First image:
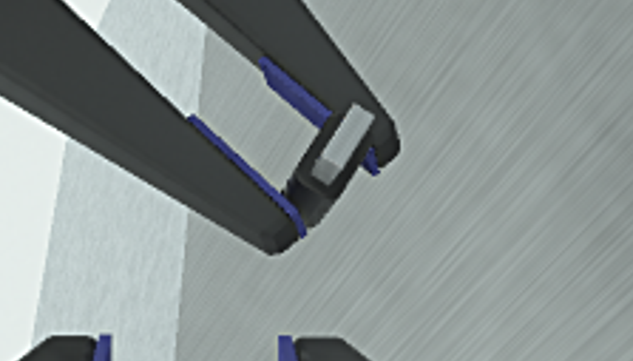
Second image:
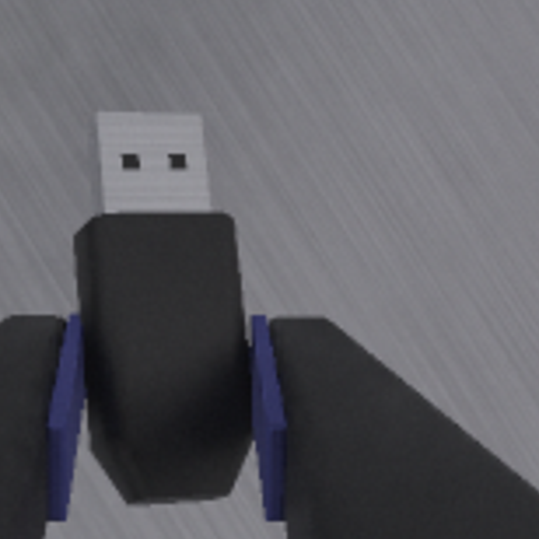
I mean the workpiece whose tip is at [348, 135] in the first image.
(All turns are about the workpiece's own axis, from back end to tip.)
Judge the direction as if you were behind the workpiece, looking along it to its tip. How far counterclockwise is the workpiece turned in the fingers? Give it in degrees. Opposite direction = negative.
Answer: -17
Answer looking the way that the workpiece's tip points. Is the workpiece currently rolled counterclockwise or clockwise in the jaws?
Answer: clockwise
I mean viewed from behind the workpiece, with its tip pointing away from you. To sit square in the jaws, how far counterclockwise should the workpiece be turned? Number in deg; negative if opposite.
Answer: 17
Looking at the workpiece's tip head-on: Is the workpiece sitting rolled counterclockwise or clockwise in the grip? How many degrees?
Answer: counterclockwise, 17 degrees
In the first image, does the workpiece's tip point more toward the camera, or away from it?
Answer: toward
